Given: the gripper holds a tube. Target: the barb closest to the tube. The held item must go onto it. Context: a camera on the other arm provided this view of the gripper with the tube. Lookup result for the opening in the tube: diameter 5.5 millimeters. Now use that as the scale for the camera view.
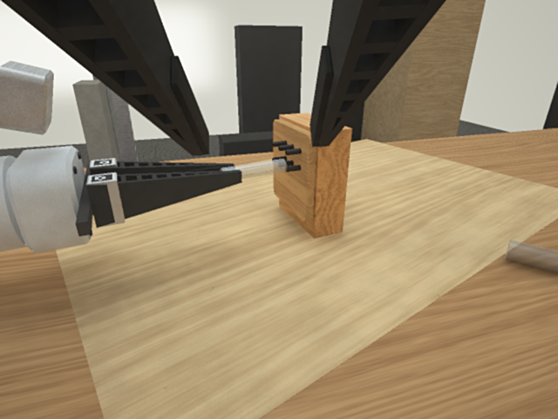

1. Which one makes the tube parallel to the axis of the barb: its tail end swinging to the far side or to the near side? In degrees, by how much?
near side, 1°
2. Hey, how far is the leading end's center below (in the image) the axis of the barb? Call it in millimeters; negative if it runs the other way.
-3.5
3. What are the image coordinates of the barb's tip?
(285, 169)
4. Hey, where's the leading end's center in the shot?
(284, 165)
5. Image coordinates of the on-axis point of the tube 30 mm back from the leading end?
(250, 170)
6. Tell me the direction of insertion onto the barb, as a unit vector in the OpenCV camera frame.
[0.92, -0.17, 0.36]
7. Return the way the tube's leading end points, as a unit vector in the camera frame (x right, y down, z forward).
[0.92, -0.19, 0.35]
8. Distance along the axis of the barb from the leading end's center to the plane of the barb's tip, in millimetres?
0.5 mm
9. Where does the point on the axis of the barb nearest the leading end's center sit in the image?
(285, 169)
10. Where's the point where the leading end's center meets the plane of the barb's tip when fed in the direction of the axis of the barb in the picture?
(284, 165)
